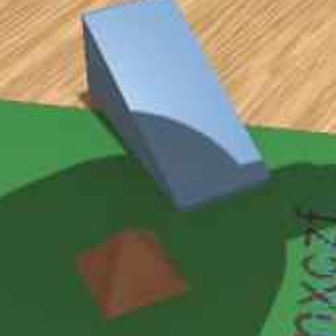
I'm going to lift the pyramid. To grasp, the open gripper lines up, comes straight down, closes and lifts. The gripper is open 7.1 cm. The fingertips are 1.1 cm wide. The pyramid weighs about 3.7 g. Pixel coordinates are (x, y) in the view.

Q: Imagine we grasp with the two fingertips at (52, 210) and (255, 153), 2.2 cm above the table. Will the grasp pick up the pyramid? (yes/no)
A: no
